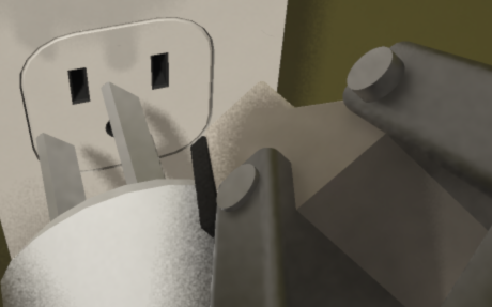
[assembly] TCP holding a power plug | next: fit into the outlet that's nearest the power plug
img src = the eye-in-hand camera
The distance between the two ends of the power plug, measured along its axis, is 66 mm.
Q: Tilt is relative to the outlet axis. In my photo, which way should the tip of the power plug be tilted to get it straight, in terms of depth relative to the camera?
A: Away from the camera
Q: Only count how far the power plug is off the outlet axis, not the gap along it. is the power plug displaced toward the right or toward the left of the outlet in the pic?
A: toward the left
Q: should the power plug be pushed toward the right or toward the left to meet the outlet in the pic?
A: toward the right
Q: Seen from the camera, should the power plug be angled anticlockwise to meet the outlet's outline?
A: No
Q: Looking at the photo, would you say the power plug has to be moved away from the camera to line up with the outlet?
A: Yes
